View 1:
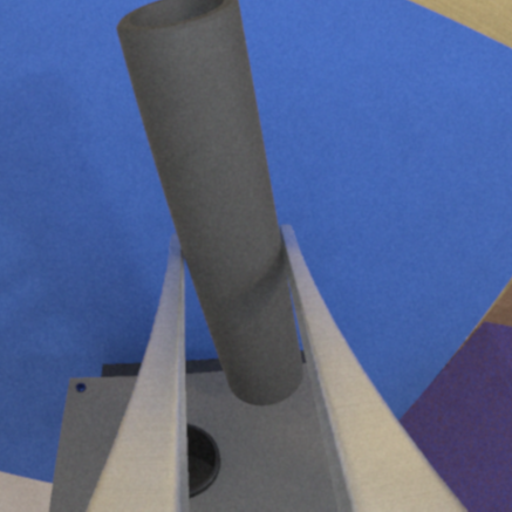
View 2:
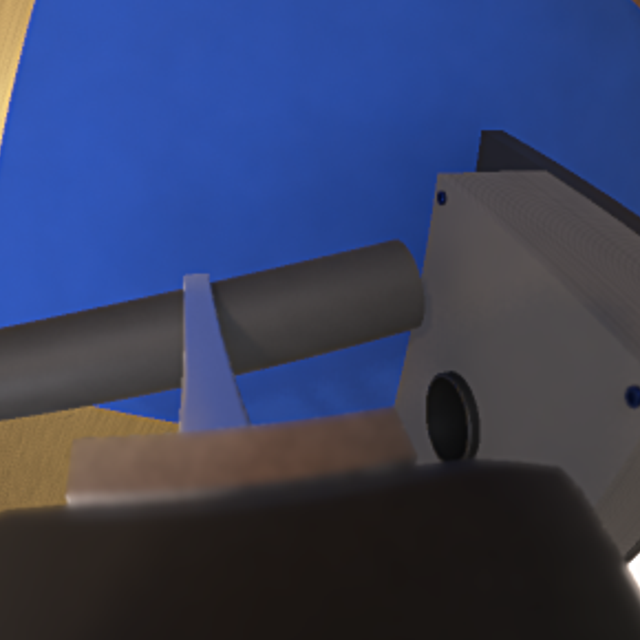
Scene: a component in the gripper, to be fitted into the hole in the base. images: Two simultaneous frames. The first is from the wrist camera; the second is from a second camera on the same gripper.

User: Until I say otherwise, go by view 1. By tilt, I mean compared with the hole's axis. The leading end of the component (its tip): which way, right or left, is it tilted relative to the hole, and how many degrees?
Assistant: Right, 8°
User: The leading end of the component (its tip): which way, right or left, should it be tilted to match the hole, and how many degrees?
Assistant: Left, 8°
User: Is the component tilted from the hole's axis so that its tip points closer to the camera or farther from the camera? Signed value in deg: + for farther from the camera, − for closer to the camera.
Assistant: 2
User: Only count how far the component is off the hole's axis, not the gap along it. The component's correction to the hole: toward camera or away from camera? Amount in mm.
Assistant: Toward camera, 25.5 mm.
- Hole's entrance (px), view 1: (175, 457)
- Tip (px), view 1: (265, 373)
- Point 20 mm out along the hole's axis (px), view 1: (166, 426)
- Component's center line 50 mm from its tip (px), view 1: (240, 278)
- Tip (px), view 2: (404, 284)
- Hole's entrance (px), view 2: (445, 421)
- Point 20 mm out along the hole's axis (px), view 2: (385, 433)
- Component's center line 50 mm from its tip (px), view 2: (241, 324)
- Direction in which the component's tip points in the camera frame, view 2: [0.97, -0.22, 0.05]
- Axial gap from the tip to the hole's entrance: 9.4 mm
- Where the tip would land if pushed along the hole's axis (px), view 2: (432, 281)
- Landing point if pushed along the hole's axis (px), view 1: (265, 389)
